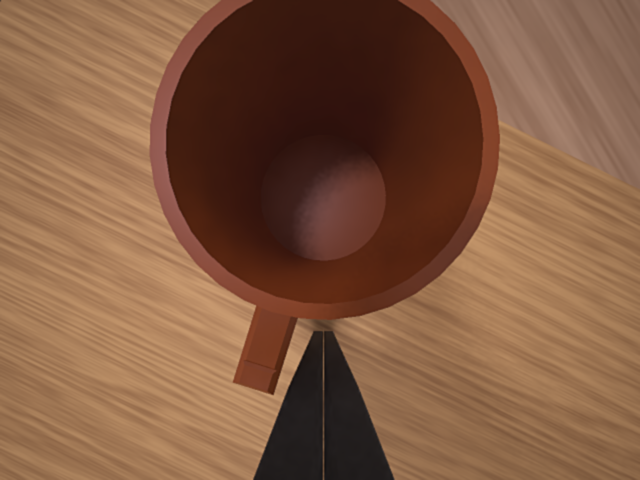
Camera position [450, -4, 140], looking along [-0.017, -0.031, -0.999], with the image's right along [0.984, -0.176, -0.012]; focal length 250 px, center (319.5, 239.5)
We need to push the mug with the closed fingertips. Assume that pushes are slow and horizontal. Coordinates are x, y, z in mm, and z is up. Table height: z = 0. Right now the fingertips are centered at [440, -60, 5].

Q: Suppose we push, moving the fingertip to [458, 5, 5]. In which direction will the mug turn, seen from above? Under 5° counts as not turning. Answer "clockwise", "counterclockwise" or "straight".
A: counterclockwise

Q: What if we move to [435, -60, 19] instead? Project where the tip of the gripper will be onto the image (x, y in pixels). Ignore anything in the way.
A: [314, 348]

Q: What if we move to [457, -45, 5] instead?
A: [348, 303]

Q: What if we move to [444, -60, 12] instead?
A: [332, 340]
